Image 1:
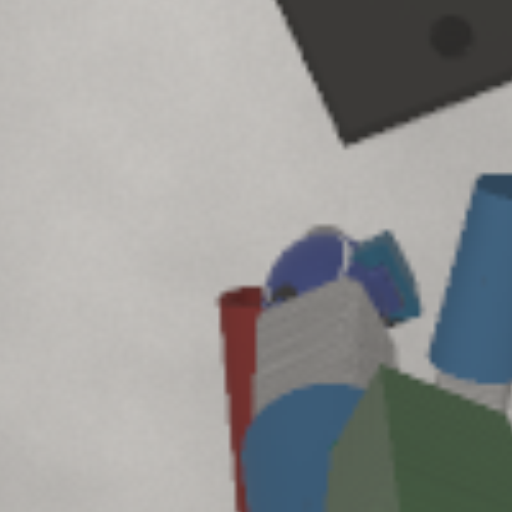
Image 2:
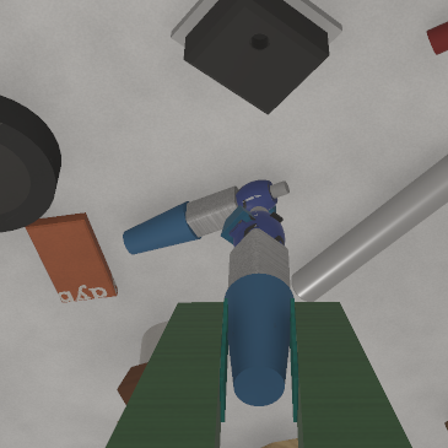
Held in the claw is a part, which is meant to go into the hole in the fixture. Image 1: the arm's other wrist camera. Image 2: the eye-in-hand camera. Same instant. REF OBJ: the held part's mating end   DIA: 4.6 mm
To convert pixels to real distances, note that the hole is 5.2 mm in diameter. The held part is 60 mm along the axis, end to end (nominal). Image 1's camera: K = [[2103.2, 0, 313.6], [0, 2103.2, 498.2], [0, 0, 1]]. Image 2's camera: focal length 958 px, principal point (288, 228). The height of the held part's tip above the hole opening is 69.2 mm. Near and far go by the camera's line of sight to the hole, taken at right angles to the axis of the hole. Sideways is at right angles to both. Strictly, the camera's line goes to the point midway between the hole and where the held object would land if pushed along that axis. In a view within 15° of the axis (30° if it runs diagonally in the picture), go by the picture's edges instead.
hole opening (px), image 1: (451, 37)
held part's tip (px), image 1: (325, 245)
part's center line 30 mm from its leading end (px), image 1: (328, 421)
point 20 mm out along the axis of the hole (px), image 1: (421, 87)
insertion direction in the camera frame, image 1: [0.22, -0.47, 0.86]
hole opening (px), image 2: (259, 42)
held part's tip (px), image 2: (259, 214)
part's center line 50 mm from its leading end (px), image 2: (259, 349)
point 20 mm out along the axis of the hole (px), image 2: (259, 85)
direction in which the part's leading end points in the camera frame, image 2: [-0.03, -0.50, 0.87]
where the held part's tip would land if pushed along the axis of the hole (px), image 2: (258, 42)
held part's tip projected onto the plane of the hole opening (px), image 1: (452, 35)

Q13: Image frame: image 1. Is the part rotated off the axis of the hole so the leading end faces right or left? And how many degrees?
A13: left, 14°
